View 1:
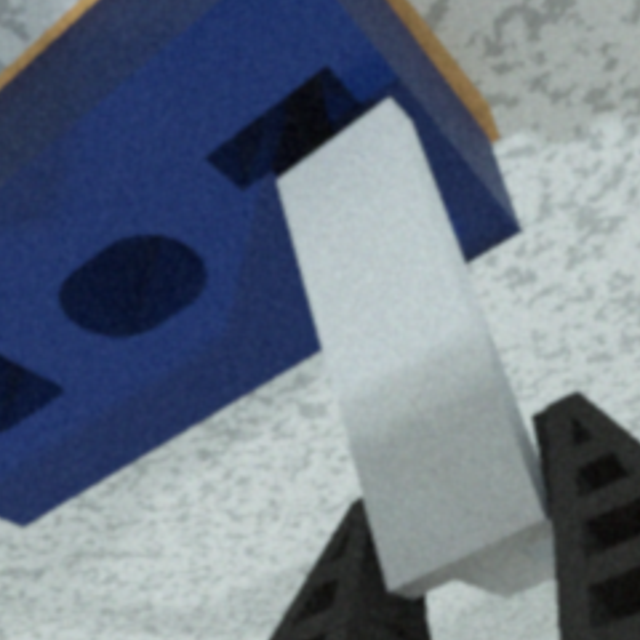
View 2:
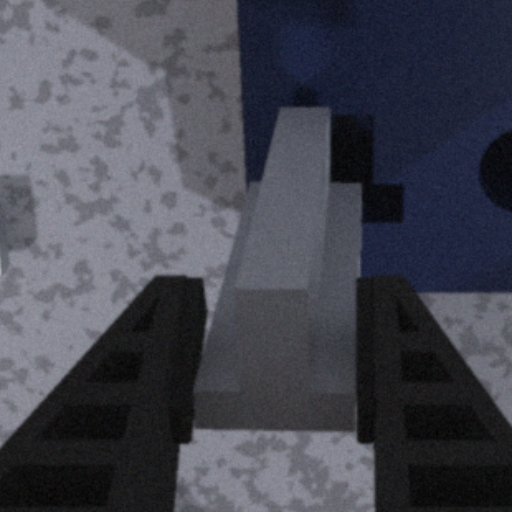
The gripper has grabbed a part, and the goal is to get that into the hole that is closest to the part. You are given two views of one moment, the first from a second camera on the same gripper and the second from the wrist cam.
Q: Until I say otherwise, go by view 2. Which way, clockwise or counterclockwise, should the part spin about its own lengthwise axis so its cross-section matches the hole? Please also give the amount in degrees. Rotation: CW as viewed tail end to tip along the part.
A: 0°
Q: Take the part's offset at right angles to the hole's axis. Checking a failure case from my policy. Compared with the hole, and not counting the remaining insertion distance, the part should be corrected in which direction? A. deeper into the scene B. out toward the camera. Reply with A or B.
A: A
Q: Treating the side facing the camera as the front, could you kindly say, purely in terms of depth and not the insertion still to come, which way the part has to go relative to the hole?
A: Toward the back
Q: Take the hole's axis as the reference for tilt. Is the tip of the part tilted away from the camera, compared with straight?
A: Yes
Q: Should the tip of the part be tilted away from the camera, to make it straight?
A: No
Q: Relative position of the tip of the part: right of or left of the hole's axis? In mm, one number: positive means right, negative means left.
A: -5.4
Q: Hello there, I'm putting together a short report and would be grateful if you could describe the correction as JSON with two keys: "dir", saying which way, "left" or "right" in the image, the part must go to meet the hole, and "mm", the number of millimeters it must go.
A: {"dir": "right", "mm": 5.4}
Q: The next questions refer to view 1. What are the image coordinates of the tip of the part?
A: (370, 177)
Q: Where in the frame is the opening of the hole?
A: (312, 162)
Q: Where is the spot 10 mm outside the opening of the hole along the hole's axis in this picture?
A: (323, 219)
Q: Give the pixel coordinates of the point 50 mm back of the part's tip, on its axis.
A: (497, 555)
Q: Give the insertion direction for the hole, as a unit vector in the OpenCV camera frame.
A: [-0.16, -0.84, 0.52]
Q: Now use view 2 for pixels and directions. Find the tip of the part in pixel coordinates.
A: (305, 160)
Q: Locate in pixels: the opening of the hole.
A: (342, 170)
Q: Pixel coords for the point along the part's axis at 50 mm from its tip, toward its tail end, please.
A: (274, 352)
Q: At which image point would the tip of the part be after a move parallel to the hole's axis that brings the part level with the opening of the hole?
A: (306, 148)
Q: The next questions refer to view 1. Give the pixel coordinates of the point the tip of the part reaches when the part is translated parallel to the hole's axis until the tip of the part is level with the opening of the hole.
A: (365, 156)
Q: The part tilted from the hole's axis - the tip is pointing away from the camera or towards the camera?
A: towards
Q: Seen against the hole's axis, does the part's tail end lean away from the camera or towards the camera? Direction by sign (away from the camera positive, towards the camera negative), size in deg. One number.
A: 5
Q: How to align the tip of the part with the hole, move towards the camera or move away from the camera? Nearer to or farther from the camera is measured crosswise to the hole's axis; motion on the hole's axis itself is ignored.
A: towards
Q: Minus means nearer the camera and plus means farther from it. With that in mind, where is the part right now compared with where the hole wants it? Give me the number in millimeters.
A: +1.0 mm
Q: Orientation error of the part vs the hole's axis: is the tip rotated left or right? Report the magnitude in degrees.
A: left, 4°
